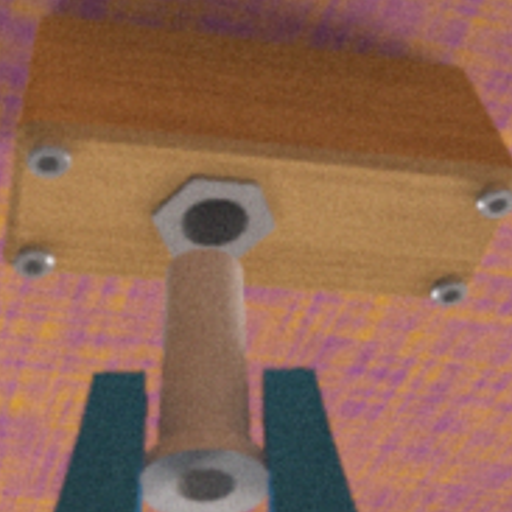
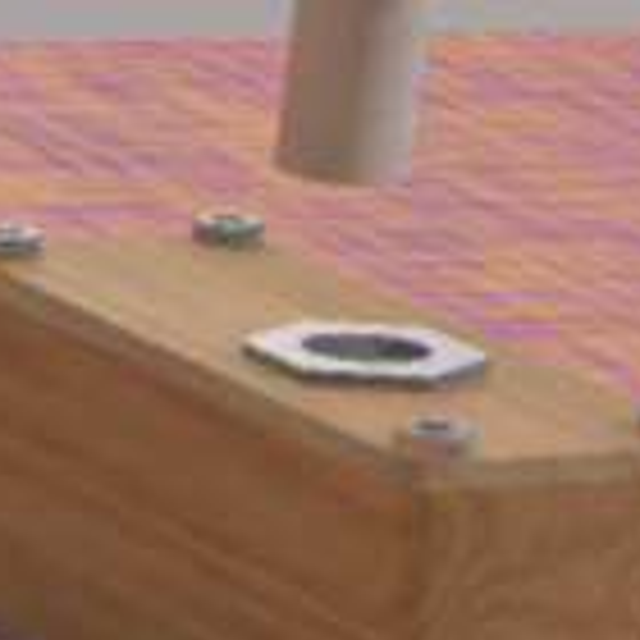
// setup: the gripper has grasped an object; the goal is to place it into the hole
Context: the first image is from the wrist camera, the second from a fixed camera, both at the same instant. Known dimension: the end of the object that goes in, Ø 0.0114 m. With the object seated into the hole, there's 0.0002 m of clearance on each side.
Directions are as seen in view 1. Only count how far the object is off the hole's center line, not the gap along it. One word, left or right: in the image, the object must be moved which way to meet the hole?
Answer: right
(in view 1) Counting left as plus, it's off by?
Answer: 2 mm
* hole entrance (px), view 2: (366, 347)
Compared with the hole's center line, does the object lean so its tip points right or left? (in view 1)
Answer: right
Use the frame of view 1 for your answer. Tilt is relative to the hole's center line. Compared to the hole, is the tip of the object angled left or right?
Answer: Right.
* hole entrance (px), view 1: (214, 222)
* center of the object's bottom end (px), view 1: (203, 275)
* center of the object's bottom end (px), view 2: (339, 169)
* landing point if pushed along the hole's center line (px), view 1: (196, 190)
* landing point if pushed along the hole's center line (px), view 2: (321, 364)
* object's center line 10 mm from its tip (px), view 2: (355, 54)
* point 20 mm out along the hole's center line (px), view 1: (225, 325)
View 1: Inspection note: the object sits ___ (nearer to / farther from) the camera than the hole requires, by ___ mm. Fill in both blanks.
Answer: Nearer to, 8 mm
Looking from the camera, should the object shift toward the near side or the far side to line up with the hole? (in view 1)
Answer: Far side
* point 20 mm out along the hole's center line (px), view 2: (387, 120)
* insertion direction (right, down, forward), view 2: [-0.03, 0.93, 0.37]
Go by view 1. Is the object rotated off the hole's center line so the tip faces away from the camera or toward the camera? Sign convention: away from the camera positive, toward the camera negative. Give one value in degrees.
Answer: 0
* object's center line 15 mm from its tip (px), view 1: (204, 368)
